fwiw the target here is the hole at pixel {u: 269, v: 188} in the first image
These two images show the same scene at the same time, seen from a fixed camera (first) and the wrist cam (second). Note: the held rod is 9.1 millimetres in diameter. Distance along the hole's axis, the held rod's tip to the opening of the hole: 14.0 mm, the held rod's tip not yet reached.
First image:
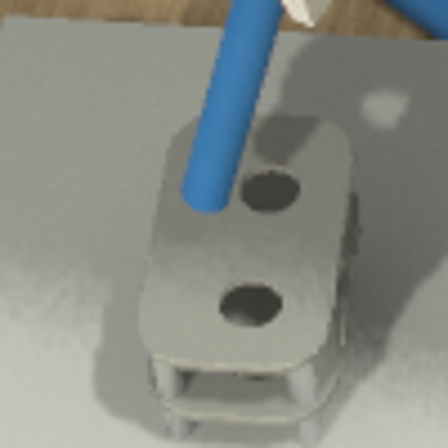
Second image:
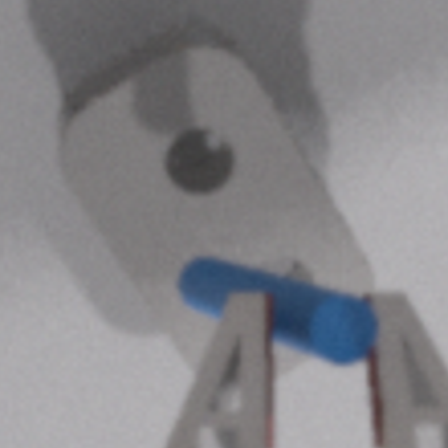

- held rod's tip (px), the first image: [204, 195]
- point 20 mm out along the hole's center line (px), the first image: [259, 119]
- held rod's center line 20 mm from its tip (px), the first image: [226, 118]
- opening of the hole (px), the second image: [200, 161]
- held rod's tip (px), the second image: [204, 283]
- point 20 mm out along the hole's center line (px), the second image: [213, 199]
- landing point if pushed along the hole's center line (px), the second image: [196, 253]
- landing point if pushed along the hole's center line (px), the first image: [212, 242]

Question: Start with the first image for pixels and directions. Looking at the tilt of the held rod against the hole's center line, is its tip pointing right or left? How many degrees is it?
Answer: 18° left

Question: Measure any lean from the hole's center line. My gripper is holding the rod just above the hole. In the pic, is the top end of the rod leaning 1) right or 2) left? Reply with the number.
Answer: 1

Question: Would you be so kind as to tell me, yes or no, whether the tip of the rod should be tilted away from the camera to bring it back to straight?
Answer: Yes

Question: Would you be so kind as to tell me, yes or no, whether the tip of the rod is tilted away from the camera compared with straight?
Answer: No

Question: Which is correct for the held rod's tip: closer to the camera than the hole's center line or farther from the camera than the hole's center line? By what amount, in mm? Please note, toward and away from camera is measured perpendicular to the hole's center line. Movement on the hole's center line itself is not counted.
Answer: 10.7 mm closer

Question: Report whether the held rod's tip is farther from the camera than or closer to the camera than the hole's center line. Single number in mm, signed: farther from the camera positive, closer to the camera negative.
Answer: -10.7

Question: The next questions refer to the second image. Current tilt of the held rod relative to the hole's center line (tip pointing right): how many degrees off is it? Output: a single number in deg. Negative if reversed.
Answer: -14

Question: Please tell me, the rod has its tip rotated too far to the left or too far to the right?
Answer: Too far to the left.
